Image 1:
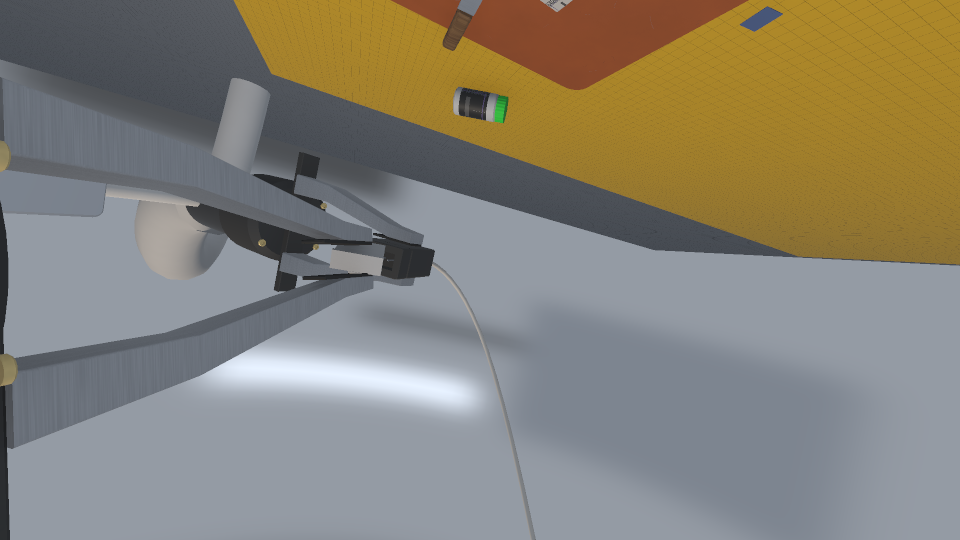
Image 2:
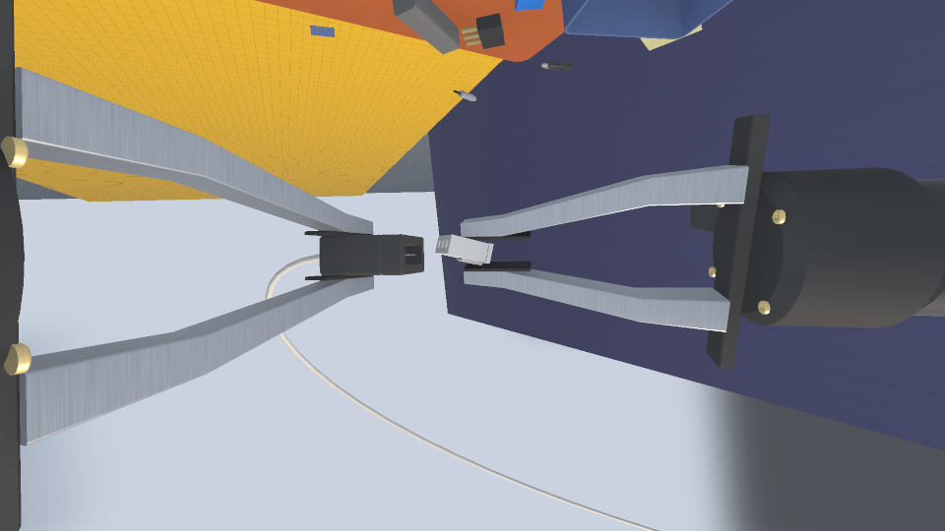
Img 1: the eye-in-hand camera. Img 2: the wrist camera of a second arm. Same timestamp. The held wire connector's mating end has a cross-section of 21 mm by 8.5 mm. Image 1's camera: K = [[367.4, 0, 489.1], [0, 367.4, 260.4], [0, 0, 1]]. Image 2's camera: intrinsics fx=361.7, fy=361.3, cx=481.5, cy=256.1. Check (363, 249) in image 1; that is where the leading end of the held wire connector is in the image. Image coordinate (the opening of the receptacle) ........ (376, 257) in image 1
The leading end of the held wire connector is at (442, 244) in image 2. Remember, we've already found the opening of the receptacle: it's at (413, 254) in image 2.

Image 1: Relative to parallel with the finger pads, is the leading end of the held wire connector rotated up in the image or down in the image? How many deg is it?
up, 20 degrees
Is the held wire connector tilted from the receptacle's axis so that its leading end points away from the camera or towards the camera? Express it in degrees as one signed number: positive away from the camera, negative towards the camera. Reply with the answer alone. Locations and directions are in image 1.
29
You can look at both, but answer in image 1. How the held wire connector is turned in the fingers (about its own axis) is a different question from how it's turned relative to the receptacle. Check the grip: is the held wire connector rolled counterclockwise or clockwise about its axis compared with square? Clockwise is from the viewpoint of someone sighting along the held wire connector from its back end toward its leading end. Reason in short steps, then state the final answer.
Across its leading end, its midline runs from (341, 245) to (384, 253)
Square in the fingers, that would run from (341, 249) to (384, 248)
So it's rolled about 12° clockwise
Final answer: clockwise
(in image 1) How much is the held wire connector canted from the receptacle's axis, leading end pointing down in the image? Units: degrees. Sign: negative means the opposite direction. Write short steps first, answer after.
Leading end at (363, 249)
10 mm back along its center line: (360, 255)
If it were straight, that would be at (349, 248)
The difference has a component of 6.9 px down in the image
At about 2.07 px/mm, that's 6.9 / 2.07 = 3.3 mm
Its back end leans asin(3.3 / 10) = 19° that way, so its leading end points up in the image
Final answer: -19
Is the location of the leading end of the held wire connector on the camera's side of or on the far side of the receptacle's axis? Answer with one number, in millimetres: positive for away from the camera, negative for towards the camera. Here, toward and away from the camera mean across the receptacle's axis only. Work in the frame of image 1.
-1.6
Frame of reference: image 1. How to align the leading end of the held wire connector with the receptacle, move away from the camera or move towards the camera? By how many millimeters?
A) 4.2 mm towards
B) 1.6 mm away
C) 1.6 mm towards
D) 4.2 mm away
B
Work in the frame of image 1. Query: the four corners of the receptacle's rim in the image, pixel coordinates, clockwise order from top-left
(362, 245), (395, 254), (391, 270), (358, 261)
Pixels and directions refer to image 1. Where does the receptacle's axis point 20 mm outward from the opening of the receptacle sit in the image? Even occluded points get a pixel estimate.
(352, 257)
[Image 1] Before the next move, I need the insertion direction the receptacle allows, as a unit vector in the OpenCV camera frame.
[0.31, -0.01, 0.95]
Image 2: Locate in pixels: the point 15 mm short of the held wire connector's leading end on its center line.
(472, 251)
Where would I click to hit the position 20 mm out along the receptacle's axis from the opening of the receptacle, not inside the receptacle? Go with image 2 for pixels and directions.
(455, 254)
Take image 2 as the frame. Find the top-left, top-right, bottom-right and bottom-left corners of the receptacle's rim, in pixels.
(404, 244), (421, 245), (421, 264), (405, 265)
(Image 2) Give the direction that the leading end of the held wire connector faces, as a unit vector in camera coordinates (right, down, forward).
[-0.90, -0.21, -0.37]
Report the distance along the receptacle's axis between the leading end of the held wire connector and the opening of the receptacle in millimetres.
13.7 mm
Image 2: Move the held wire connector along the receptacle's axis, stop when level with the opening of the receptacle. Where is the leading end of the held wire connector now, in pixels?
(414, 244)
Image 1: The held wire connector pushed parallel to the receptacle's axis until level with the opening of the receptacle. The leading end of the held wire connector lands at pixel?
(379, 249)
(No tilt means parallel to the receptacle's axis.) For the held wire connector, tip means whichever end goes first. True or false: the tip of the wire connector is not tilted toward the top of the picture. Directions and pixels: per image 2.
False
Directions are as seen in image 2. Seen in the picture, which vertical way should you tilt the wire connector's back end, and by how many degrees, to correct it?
Up, 13°
